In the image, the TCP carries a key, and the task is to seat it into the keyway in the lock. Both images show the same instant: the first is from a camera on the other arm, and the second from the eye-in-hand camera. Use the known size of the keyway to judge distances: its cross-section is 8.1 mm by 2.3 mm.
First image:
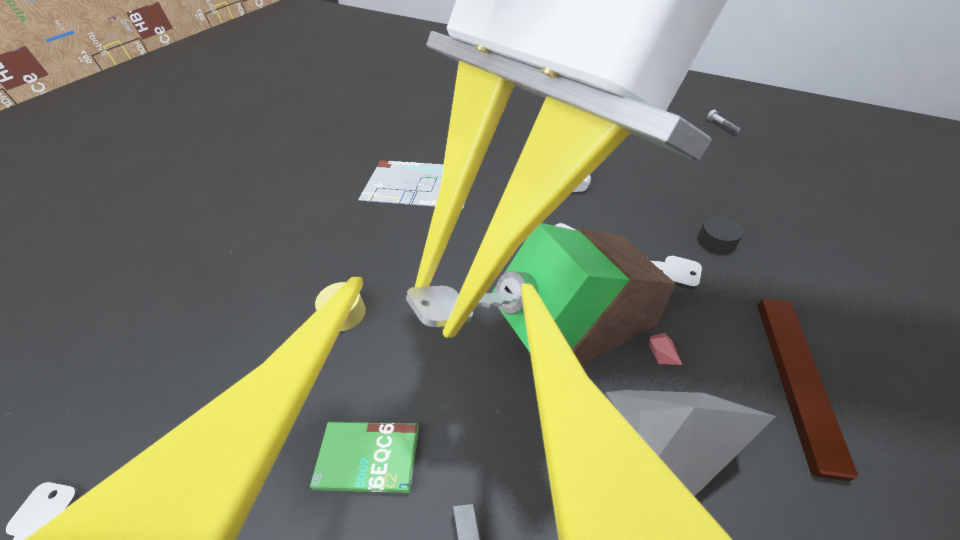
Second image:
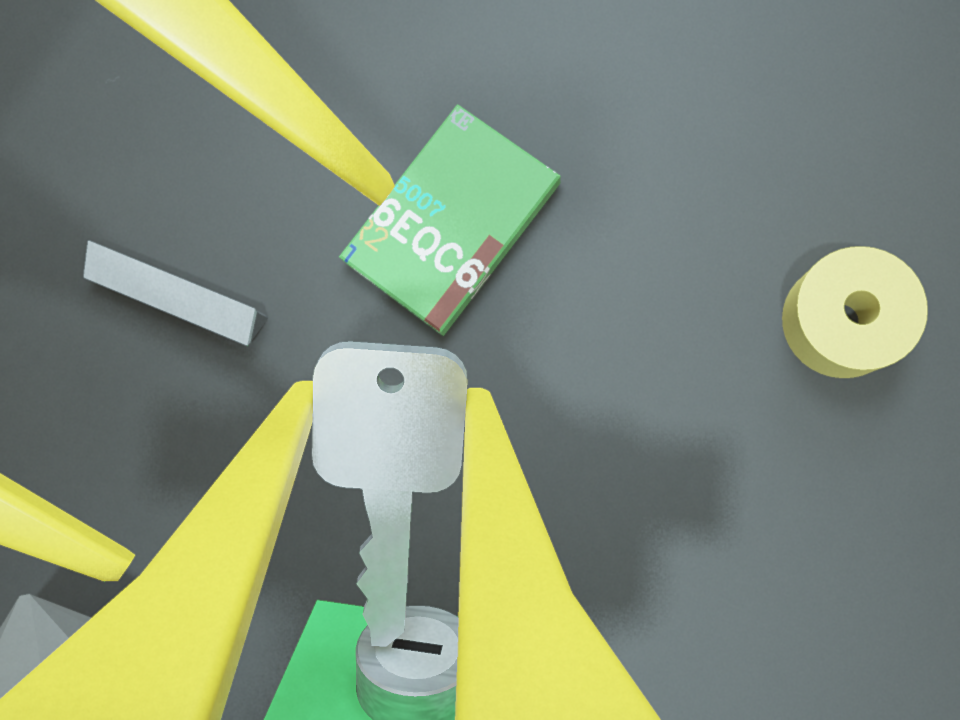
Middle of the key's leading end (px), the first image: x=515, y=298
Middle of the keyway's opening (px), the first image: x=509, y=292
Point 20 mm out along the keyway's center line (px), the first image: x=476, y=291
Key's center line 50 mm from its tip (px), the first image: x=415, y=307
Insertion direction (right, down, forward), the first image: [0.75, 0.06, 0.66]
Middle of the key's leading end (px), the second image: x=379, y=642
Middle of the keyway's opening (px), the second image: x=417, y=646
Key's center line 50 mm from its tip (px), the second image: x=392, y=350
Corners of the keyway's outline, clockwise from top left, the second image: x=394, y=638, x=443, y=645, x=440, y=655, x=391, y=648
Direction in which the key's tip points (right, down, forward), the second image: [-0.07, 0.94, 0.35]
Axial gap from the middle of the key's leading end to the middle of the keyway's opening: 1.6 mm
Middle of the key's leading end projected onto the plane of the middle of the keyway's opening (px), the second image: x=379, y=649
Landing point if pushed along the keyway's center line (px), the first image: x=518, y=298
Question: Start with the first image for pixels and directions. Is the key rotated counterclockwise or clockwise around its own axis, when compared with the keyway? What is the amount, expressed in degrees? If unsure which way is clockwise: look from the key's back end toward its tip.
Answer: Counterclockwise, 8°
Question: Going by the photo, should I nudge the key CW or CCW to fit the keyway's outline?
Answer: Nudge it 8° CW.
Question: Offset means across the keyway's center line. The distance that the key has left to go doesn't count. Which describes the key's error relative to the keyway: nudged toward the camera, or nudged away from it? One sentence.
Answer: It's nudged toward the camera.
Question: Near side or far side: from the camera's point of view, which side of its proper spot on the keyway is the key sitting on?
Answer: Near side
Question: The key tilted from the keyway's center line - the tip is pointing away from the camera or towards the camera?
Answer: Towards
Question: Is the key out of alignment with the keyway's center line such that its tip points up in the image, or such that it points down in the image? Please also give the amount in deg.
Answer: Up, 5°
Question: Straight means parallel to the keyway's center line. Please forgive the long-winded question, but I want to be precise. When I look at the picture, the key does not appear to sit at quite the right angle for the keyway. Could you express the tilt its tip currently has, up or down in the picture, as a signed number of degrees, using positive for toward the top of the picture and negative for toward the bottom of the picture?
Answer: +5°
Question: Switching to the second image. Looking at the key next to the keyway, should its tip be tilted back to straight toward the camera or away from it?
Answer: Its tip should be tilted back away from the camera.
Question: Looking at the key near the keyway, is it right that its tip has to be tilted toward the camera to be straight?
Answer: No
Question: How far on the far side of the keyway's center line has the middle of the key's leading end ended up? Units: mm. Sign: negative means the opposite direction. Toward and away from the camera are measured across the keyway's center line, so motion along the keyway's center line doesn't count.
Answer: -0.5
